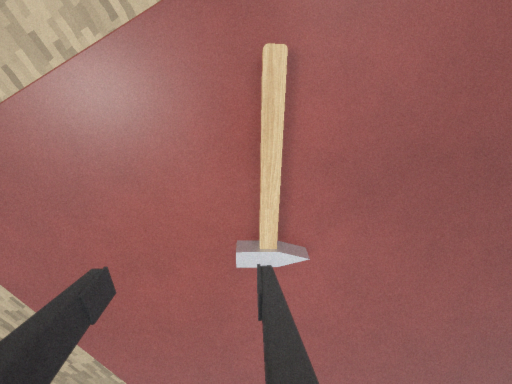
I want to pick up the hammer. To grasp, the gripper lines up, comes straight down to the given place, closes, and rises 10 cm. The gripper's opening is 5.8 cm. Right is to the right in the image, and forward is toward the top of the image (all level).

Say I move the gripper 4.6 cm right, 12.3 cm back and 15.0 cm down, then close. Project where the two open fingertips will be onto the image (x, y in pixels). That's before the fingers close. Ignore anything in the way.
[243, 262] and [289, 261]

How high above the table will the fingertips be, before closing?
0.7 cm

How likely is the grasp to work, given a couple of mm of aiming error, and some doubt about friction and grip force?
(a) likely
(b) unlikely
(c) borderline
b
